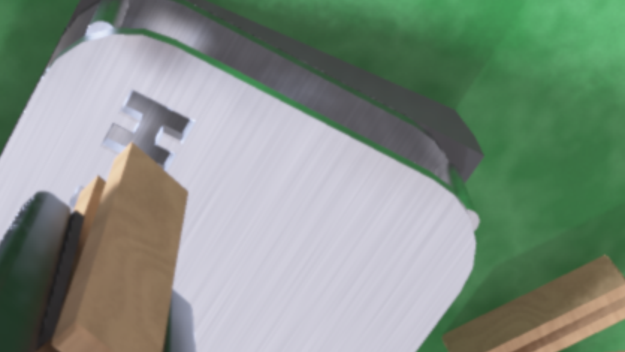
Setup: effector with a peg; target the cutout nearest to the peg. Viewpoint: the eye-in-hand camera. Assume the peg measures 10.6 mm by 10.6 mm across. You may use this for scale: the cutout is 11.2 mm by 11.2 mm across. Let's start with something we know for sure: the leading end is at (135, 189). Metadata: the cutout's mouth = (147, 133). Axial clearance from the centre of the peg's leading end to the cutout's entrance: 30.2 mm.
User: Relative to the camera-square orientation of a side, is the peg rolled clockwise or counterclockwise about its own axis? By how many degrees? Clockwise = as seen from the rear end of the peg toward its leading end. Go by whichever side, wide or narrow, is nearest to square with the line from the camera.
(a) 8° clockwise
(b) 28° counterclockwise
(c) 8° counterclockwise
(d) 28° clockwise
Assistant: d

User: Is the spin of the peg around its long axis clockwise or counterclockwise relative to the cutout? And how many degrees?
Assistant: clockwise, 15°

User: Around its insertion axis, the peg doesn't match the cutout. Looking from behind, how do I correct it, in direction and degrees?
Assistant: Counter-clockwise by 15°

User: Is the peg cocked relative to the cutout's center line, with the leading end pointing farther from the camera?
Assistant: yes

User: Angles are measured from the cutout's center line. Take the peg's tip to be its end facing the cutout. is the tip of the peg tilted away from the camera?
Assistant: yes

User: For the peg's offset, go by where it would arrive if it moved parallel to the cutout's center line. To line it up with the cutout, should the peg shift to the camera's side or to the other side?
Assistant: the other side

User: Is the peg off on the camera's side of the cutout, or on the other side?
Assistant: the camera's side

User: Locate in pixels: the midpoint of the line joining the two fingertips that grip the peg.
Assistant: (109, 254)

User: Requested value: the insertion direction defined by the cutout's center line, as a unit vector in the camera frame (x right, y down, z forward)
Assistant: [0.01, -0.37, 0.93]

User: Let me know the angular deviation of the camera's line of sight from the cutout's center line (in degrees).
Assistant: 26°

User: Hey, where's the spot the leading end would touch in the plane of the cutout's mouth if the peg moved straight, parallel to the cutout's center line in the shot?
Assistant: (154, 103)
